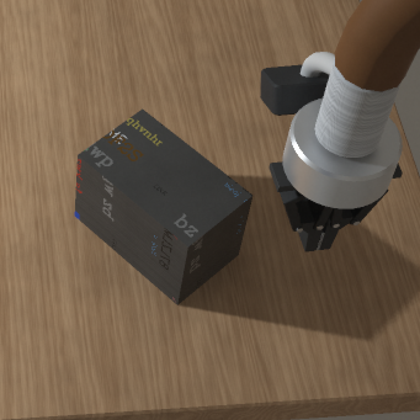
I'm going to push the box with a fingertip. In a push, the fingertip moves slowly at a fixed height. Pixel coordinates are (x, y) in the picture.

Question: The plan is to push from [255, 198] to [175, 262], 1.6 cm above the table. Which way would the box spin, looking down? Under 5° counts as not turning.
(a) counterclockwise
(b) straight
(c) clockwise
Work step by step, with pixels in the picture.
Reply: In the picture, it goes mostly left.
The center of mass is at [159, 206]. Projected to the push's height, it's at [157, 224].
The push's line passes below the center of mass.
Pushing left, below the center of mass, turns it clockwise.
Answer: c
